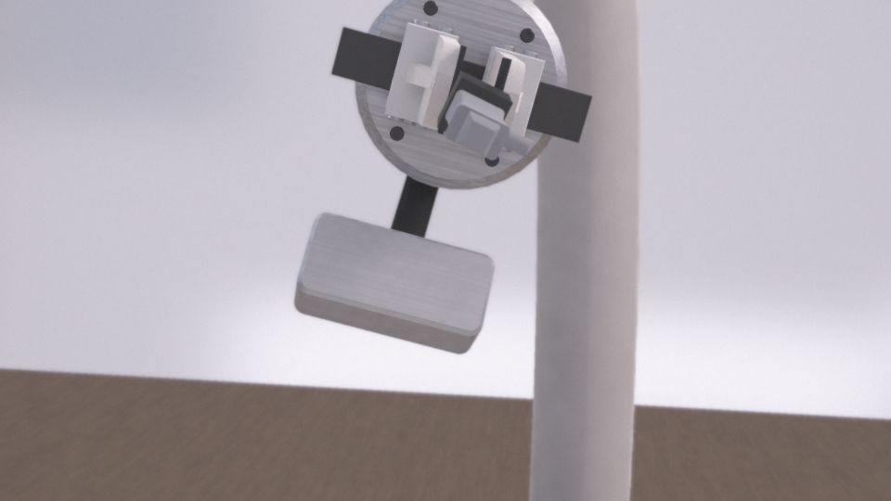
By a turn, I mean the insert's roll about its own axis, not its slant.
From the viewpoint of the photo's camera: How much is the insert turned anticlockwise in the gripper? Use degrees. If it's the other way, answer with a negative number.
-11
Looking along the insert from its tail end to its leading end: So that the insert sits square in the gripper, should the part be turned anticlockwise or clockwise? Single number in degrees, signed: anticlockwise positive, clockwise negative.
-11
